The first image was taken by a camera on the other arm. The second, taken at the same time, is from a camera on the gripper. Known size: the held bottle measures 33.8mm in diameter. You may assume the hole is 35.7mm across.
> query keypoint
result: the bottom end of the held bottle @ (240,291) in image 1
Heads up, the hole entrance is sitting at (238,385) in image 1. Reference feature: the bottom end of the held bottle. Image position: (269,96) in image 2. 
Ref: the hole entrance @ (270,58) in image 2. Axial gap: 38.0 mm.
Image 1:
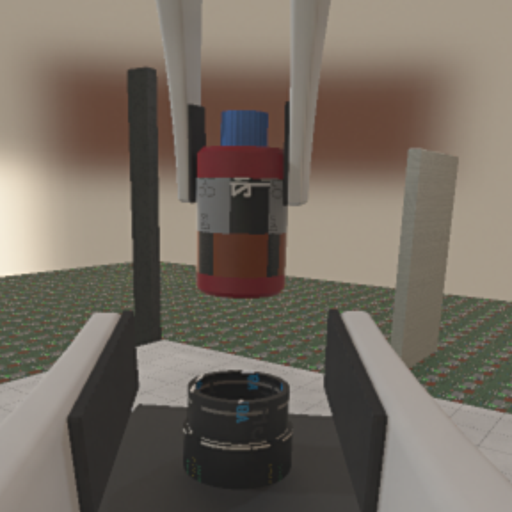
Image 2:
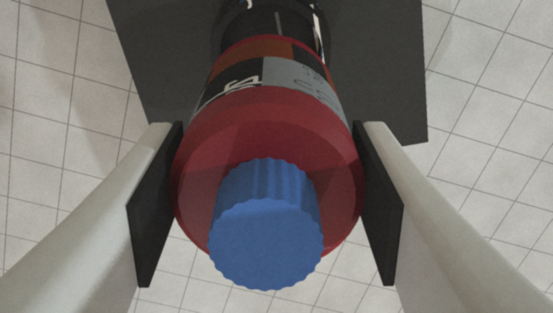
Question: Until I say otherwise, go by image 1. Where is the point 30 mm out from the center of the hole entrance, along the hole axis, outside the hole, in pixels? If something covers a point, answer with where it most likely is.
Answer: (240,312)
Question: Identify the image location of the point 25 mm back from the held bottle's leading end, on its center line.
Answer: (242,225)
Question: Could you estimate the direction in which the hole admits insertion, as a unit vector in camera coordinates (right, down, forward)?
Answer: [-0.02, 0.96, 0.27]
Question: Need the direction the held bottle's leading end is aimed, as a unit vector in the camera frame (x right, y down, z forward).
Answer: [-0.02, 0.96, 0.27]
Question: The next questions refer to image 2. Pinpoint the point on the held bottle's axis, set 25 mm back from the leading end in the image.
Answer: (268,134)
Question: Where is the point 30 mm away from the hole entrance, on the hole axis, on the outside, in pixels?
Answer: (269,86)
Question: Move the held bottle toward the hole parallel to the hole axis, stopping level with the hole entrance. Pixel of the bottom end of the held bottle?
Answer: (270,58)
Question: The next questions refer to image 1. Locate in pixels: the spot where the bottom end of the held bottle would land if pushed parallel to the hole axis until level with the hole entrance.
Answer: (238,385)
